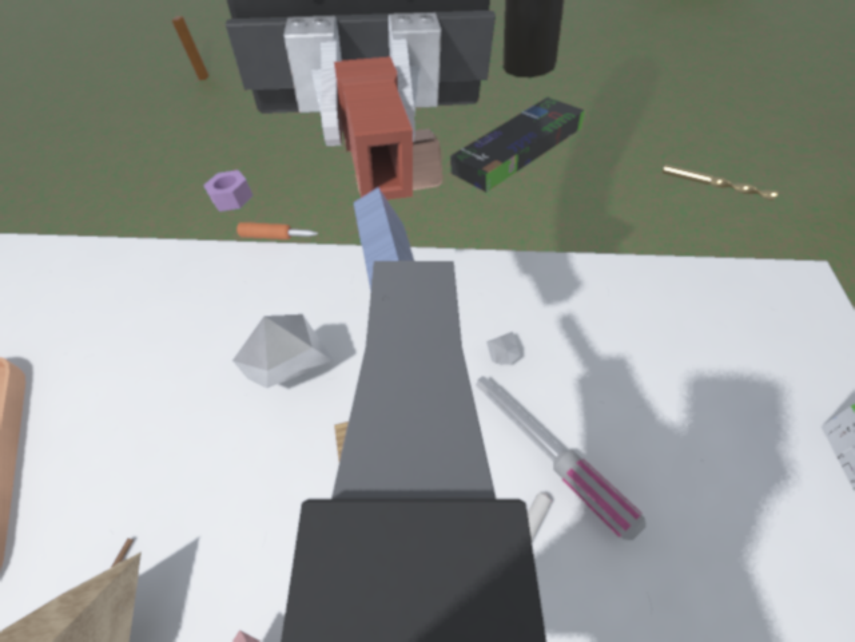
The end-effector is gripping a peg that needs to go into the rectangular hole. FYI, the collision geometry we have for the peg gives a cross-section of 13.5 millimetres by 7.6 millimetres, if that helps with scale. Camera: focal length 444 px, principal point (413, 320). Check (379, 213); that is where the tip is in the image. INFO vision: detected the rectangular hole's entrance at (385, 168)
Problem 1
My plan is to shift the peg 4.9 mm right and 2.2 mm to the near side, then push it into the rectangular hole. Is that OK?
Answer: Not yet. Swing the peg's tail end 6° to the far side, pivoting on its tip. Turn it 27° clockwise, as seen from its tail end. Then make that move, and guide it straight in.
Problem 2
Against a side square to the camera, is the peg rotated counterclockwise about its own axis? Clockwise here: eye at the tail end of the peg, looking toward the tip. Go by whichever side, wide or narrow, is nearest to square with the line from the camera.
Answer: Yes
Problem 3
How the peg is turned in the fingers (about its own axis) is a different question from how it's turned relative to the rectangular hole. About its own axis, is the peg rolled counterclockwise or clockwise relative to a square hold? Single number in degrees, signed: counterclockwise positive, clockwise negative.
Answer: +27
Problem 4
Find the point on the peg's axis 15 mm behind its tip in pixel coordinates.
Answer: (387, 246)
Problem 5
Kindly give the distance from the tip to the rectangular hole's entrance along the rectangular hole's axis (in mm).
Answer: 15.4 mm
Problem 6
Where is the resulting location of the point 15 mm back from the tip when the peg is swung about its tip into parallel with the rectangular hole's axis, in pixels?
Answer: (388, 251)
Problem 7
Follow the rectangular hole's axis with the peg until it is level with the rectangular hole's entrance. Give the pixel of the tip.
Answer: (371, 179)
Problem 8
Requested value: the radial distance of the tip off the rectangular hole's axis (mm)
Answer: 5.4 mm
